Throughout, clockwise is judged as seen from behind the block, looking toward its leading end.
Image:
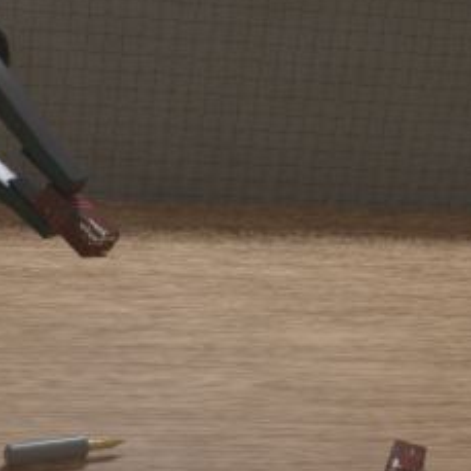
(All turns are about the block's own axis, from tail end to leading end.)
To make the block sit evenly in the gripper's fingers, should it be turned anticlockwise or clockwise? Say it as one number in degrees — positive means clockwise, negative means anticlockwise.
+12
